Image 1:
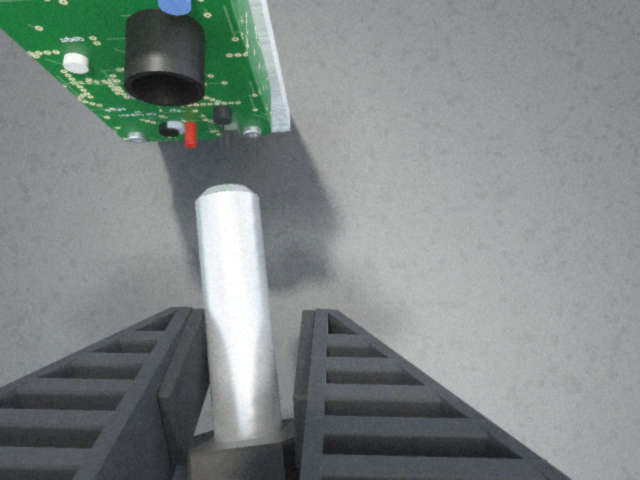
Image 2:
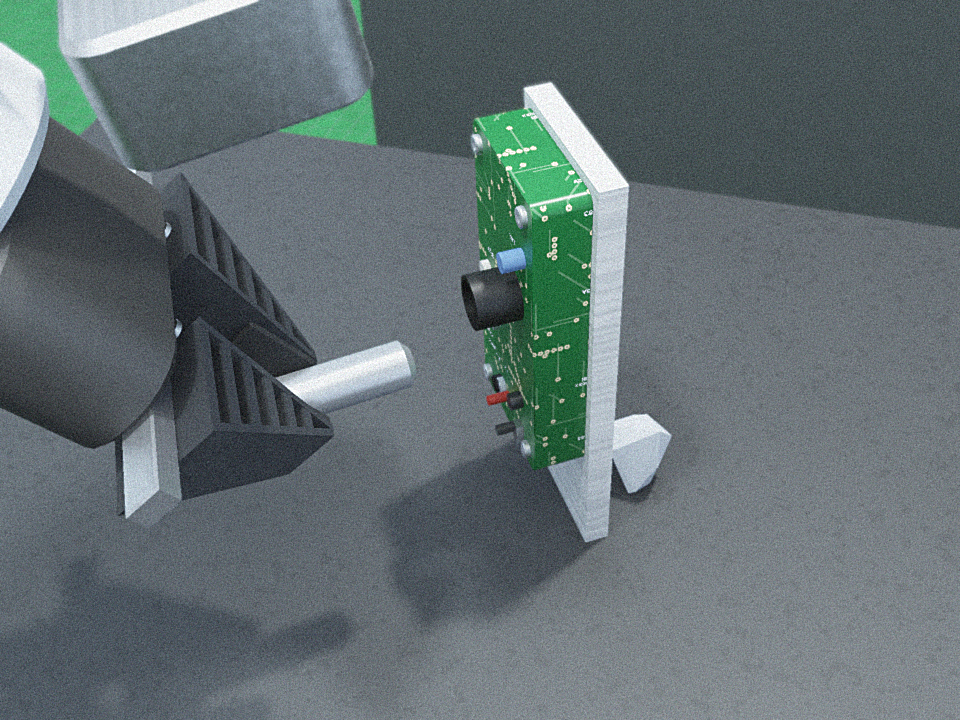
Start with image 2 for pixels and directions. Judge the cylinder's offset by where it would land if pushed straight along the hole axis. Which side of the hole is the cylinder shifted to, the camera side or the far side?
The camera side, 4.4 mm.
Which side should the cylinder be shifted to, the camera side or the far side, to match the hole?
The far side, 4.4 mm.
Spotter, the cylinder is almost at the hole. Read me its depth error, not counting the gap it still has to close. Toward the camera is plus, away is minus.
+4.4 mm
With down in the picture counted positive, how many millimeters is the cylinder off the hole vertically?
10.6 mm
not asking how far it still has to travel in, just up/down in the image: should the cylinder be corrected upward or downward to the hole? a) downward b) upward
b
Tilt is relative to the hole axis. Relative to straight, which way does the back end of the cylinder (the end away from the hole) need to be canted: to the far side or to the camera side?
Far side
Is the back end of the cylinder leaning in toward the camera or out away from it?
toward
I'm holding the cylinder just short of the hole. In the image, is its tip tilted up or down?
Up
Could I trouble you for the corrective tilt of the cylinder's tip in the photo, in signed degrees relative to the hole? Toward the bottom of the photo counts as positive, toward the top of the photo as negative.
+3.2°
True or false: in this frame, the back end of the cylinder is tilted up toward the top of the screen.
False
